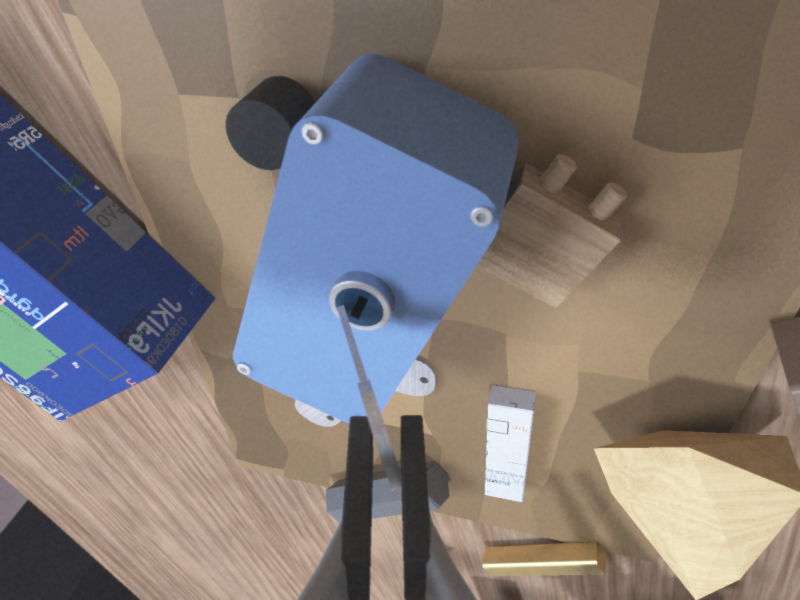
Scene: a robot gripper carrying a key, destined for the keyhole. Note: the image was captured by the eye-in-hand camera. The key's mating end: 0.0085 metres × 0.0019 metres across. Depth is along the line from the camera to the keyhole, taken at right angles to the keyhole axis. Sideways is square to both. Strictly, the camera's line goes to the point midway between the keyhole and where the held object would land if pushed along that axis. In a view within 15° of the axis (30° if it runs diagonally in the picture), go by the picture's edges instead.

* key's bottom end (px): x=341, y=310
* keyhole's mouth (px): x=359, y=307
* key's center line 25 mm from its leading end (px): x=361, y=371
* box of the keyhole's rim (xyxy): [350, 295, 368, 319]
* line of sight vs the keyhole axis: 46 deg
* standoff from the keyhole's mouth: 0.7 mm
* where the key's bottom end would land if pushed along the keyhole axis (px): x=342, y=309
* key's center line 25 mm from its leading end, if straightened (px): x=308, y=375
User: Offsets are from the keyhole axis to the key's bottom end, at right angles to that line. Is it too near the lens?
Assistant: No
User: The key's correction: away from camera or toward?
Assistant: Toward the camera.
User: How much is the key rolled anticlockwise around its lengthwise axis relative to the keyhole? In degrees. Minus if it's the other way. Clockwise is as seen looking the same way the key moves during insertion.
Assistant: 32
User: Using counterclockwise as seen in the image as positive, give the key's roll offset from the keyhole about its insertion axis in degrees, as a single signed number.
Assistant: 32
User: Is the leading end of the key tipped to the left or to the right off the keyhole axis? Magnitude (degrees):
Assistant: left, 27 deg
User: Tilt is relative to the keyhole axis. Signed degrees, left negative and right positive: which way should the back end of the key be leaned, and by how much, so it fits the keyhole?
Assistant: -27°
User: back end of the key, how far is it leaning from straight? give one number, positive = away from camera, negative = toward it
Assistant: -16°
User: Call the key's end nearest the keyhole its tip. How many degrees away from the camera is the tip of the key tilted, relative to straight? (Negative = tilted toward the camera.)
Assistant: 16°
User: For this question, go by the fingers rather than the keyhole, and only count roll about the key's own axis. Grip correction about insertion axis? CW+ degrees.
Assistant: +11°
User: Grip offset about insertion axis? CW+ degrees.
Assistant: -11°
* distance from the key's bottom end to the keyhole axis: 5.4 mm
